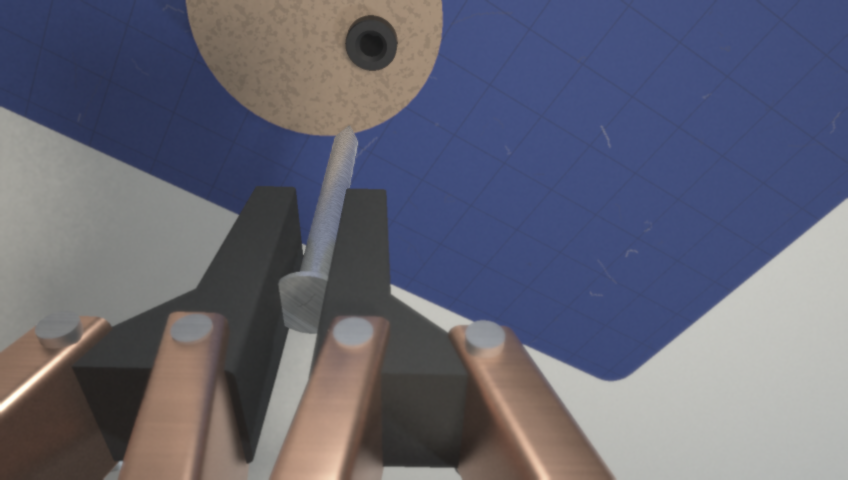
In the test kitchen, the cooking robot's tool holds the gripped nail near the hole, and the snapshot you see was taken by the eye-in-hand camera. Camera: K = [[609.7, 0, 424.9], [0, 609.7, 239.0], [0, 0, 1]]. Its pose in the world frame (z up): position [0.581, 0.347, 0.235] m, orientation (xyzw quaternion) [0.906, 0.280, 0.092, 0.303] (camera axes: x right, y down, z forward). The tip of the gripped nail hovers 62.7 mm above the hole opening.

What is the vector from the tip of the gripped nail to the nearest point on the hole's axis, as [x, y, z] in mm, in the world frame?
[1.9, -2.3, 0.0]

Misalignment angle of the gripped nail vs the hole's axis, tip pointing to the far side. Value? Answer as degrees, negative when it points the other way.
1

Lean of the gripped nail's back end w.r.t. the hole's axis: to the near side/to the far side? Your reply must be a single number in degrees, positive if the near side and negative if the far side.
1

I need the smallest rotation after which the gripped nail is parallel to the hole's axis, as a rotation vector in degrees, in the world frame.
[1, 0, 0]

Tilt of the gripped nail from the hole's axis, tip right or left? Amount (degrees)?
0 degrees

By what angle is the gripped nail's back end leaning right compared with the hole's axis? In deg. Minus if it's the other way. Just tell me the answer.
0

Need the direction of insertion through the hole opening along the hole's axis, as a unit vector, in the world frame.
[0.00, 0.00, -1.00]

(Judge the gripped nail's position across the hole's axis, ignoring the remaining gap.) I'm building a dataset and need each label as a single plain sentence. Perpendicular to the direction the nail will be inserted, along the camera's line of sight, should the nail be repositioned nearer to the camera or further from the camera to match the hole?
It should be repositioned further from the camera.

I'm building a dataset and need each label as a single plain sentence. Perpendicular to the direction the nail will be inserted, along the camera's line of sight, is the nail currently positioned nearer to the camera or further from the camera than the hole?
It is positioned nearer to the camera.

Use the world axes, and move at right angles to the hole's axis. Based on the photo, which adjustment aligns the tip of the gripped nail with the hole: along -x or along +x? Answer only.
+x
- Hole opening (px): [371, 46]
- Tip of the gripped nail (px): [349, 126]
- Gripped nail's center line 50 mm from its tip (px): [319, 257]
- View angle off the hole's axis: 20 degrees
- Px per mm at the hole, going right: 3.2
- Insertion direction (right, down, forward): [0.00, -0.60, 0.80]
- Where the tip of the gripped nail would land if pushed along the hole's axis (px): [369, 36]
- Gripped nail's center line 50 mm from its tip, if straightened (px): [319, 261]
